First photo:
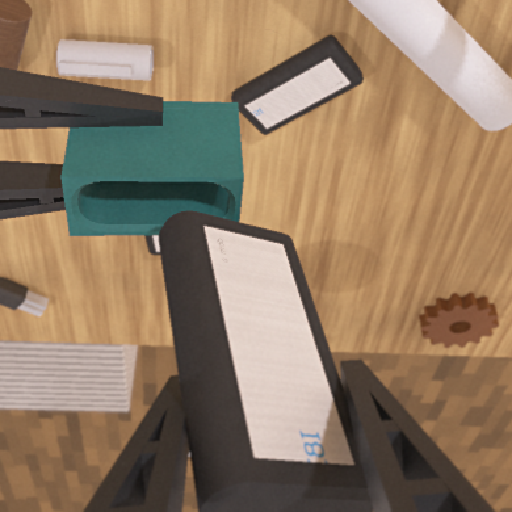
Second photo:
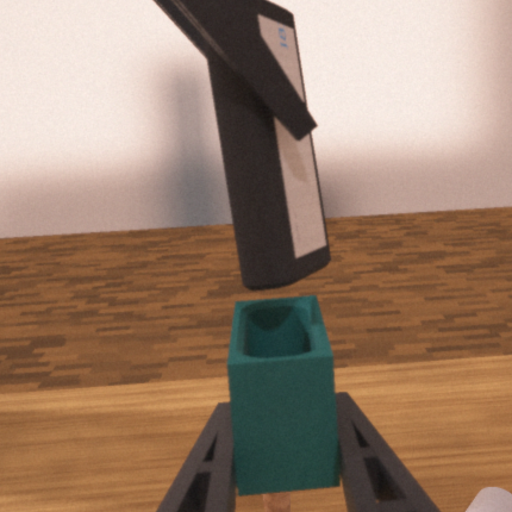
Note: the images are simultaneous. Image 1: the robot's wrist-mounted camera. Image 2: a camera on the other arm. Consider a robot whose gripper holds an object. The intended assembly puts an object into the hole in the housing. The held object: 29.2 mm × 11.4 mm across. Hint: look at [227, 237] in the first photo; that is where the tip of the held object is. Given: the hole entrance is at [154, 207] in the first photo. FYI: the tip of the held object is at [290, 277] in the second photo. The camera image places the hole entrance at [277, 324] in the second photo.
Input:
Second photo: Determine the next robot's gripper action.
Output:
Tilt the object's back end 5 degrees right and 7 degrees towards the camera, pivoting on its tip. Roll it 24 degrees counterclockwise, as seen from its back end. Shift the object 3.2 mm left and 14.8 mm towards the camera. Then push it straight in.
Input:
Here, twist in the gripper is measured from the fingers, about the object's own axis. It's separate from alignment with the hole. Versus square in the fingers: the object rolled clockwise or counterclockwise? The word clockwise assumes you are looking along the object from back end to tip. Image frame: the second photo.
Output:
Clockwise
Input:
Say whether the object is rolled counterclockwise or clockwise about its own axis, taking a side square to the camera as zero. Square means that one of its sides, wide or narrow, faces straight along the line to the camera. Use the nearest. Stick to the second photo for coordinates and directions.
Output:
Clockwise
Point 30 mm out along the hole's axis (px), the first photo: [150, 334]
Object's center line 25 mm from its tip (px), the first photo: [251, 335]
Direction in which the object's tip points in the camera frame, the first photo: [-0.23, -0.62, 0.75]
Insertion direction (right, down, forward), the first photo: [-0.10, -0.69, 0.72]
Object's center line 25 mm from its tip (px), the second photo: [272, 160]
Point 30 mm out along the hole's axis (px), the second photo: [266, 169]
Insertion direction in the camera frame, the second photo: [0.06, 0.98, 0.17]
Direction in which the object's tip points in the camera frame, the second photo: [0.15, 0.99, 0.05]
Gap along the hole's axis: 5.3 mm
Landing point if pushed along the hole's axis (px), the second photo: [292, 300]
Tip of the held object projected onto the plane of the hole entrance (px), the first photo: [226, 218]
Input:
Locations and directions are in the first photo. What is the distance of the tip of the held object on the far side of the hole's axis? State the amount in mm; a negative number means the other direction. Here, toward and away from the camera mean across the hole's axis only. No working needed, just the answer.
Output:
+3.9
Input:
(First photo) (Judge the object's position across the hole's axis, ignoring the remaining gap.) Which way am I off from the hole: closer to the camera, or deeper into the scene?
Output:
Deeper into the scene.
